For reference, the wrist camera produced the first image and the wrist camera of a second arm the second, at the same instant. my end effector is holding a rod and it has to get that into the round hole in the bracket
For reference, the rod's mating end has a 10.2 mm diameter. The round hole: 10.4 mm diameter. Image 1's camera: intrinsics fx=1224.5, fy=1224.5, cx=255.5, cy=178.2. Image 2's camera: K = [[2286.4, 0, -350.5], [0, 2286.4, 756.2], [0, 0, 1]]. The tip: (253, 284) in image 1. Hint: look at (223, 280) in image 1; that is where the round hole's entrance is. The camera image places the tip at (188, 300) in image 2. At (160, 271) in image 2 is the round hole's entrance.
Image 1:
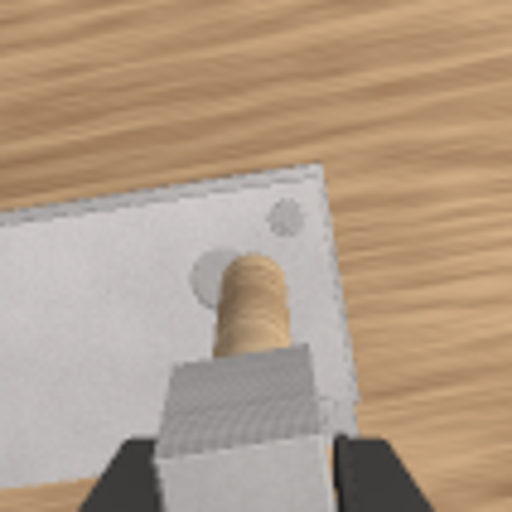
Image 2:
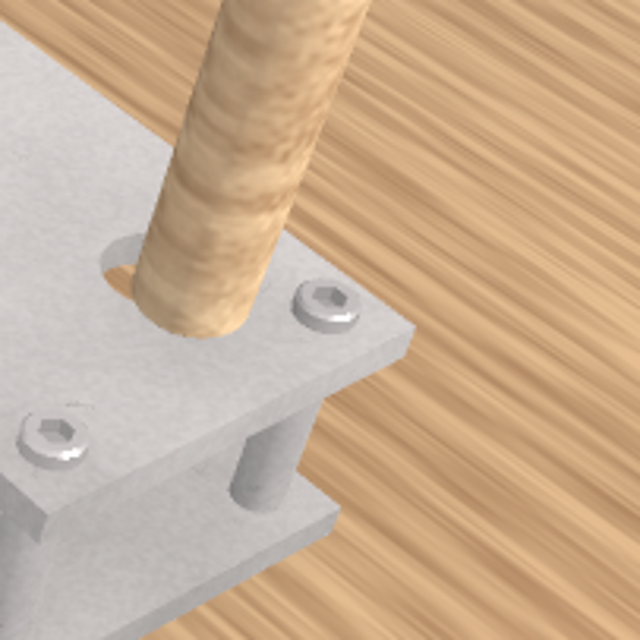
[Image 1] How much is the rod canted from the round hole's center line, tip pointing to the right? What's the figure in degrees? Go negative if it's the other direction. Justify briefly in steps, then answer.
Tip at (253, 284)
50 mm back along its center line: (252, 392)
If it were straight, that would be at (215, 372)
The difference has a component of 36.7 px to the right
At about 8.63 px/mm, that's 36.7 / 8.63 = 4.3 mm
Its tail end leans asin(4.3 / 50) = 5° that way, so its tip points to the left
Answer: -5

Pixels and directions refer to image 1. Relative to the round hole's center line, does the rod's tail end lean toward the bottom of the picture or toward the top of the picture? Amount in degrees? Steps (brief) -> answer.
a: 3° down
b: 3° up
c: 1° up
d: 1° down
Tip at (253, 284)
50 mm back along its center line: (252, 392)
If it were straight, that would be at (215, 372)
The difference has a component of 19.6 px toward the bottom of the picture
At about 8.44 px/mm, that's 19.6 / 8.44 = 2.3 mm
Its tail end leans asin(2.3 / 50) = 3° that way, so its tip points toward the top of the picture
Answer: a
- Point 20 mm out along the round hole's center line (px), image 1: (207, 308)
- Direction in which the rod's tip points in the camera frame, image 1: [0.00, -0.16, 0.99]
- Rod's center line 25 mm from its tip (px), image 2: (275, 57)
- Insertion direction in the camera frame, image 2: [-0.07, 0.64, 0.77]
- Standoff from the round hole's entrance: 0.6 mm
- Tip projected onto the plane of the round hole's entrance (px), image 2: (187, 305)
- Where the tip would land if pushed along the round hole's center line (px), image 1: (253, 284)

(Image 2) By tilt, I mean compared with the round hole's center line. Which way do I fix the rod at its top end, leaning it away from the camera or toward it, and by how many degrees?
Away from the camera, 5°

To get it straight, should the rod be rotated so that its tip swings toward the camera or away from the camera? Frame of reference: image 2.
Toward the camera
